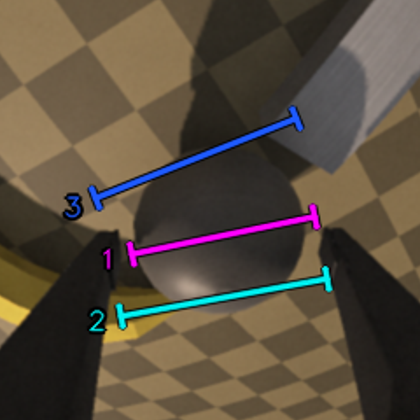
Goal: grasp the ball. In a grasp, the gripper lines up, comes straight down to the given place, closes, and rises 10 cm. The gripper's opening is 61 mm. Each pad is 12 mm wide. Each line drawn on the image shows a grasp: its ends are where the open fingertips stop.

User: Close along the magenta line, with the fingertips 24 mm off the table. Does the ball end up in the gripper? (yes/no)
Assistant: yes
